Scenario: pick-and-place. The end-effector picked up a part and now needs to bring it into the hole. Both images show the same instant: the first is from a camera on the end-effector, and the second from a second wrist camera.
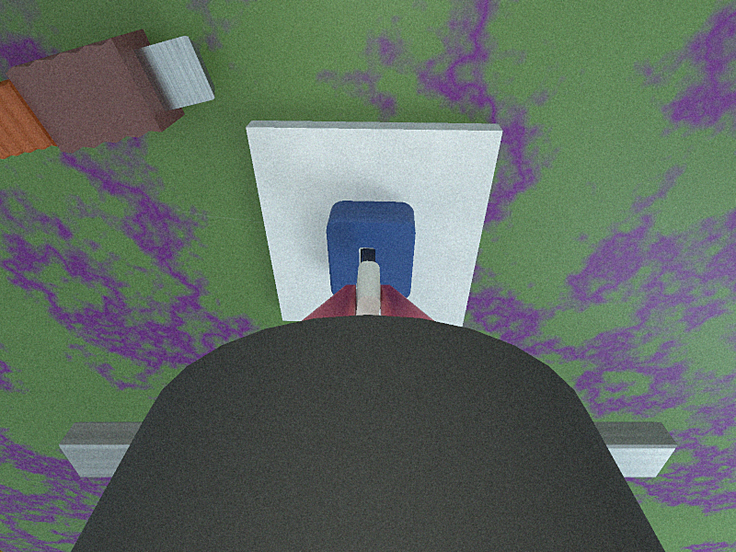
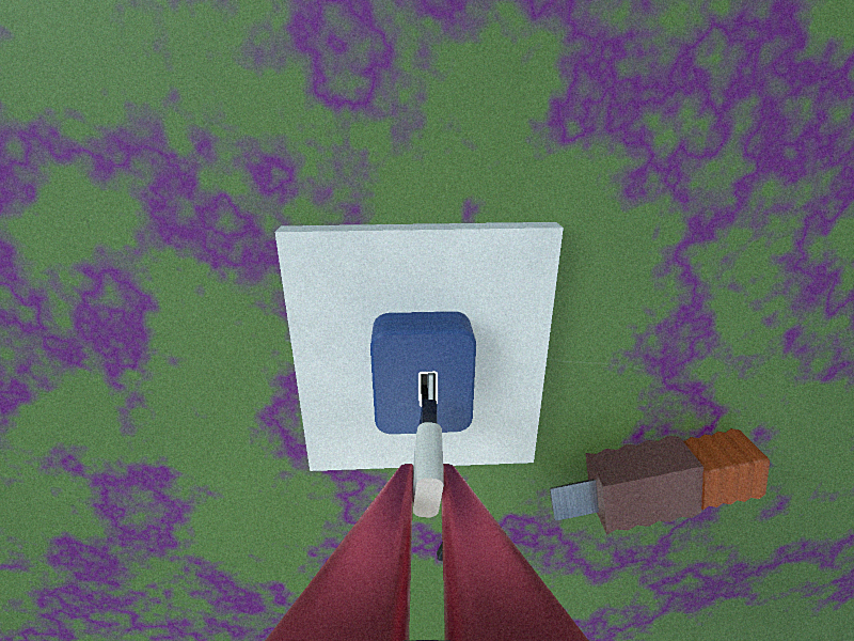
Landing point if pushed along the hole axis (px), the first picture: (368, 252)
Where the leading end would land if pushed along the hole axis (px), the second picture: (426, 401)
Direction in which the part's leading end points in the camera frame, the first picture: [0.00, -0.55, 0.84]

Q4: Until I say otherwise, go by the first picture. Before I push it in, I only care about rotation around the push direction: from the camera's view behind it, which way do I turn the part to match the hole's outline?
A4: Counterclockwise

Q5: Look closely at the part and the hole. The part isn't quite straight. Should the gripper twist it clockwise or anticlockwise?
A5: anticlockwise

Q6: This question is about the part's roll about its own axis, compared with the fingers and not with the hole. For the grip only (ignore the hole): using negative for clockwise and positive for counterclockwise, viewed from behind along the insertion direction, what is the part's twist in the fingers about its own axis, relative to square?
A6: -6°

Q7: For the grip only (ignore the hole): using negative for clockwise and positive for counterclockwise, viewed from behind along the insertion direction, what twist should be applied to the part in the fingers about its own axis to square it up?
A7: 6°

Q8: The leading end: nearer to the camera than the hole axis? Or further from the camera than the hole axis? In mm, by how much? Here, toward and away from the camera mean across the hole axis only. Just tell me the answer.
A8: Nearer, 4.7 mm

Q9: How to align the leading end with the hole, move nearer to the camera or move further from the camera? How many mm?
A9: Further, 4.7 mm
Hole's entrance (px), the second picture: (428, 389)
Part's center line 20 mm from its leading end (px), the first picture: (367, 293)
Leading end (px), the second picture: (427, 413)
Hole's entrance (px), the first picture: (366, 261)
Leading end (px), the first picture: (367, 262)
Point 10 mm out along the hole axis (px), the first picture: (365, 277)
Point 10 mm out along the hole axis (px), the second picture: (430, 407)

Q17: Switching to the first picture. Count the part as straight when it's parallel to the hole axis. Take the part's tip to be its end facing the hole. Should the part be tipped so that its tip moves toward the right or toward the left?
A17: Its tip should move toward the right.
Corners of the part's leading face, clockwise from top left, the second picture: (422, 398), (436, 399), (432, 427), (418, 426)

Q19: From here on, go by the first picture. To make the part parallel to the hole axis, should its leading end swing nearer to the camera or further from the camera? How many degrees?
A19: Nearer, 6 degrees

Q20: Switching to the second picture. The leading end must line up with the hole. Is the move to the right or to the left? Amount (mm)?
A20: Right, 0.9 mm

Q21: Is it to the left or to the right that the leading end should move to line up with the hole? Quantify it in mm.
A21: Right, 0.9 mm
